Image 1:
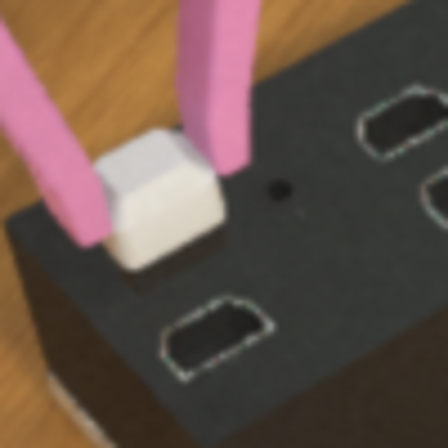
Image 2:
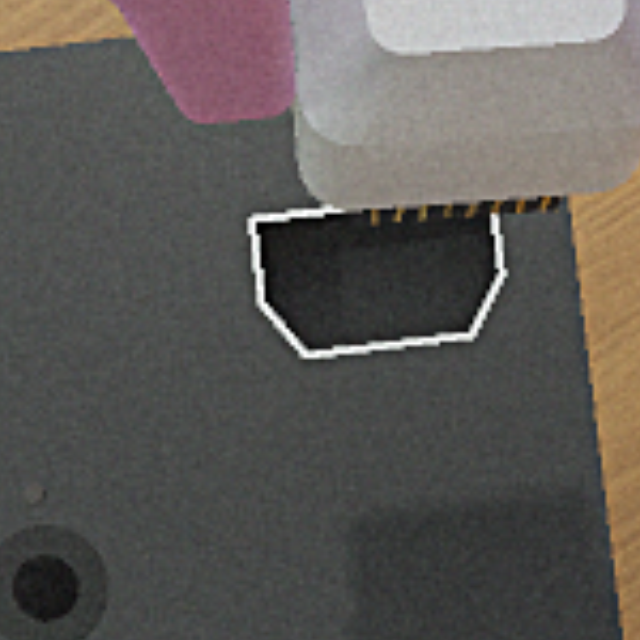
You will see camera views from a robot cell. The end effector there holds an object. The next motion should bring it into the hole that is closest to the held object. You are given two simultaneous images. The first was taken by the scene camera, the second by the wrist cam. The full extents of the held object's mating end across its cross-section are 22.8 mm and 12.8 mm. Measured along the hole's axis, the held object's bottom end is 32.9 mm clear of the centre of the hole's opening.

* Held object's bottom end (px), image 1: (169, 254)
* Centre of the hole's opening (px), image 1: (211, 334)
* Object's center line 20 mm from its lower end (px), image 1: (151, 195)
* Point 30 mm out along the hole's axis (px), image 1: (192, 249)
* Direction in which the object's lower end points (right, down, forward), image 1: [0.00, 0.54, 0.84]
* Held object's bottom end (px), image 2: (450, 140)
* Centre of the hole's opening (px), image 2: (380, 275)
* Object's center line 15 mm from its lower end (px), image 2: (467, 60)
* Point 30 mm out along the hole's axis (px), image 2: (379, 165)
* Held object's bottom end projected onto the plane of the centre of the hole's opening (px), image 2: (437, 265)
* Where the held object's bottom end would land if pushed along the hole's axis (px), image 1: (190, 347)
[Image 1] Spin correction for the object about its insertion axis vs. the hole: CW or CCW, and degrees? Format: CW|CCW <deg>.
CCW 2
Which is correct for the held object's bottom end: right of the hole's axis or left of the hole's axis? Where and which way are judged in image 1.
Left
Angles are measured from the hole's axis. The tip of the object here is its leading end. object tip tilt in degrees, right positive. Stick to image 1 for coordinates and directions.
2
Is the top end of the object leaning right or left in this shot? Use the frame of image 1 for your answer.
Left.
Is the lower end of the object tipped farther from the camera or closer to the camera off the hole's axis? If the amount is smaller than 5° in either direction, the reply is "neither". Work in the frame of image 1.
neither
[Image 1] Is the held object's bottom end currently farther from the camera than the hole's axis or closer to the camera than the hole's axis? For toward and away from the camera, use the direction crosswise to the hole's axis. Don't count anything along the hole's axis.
Closer
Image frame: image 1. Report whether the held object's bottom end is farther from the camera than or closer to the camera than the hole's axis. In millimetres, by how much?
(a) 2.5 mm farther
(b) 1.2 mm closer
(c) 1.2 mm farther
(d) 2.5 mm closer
d
